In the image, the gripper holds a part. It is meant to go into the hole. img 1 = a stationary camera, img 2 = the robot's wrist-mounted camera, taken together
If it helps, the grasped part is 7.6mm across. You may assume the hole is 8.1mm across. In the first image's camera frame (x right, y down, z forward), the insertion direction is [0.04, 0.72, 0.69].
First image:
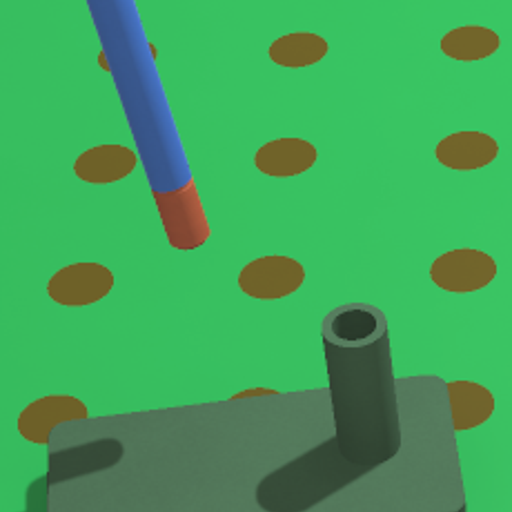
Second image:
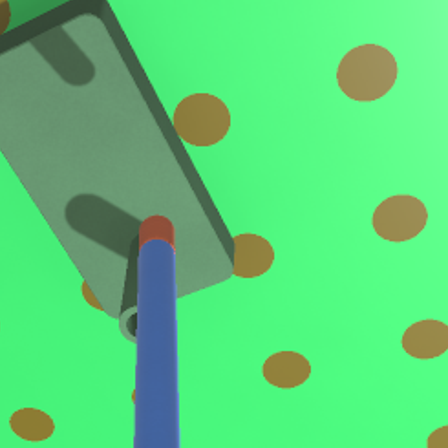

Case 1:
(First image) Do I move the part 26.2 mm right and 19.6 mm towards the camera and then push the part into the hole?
Not yet. Swing the part's tail end 7 deg right and 9 deg towards the camera, pivoting on its leading end. Then make that move, and guide it straight in.
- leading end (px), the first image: (191, 241)
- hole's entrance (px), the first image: (354, 324)
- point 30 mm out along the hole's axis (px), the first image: (336, 194)
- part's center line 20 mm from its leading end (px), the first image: (159, 147)
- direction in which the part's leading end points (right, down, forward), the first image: [0.19, 0.79, 0.58]
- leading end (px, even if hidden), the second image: (156, 230)
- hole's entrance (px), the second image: (142, 325)
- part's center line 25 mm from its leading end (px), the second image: (156, 282)
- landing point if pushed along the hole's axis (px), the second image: (159, 207)
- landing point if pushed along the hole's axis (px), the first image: (198, 276)

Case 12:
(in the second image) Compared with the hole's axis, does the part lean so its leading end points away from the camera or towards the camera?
away

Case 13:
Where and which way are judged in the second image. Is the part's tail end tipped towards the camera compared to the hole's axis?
yes
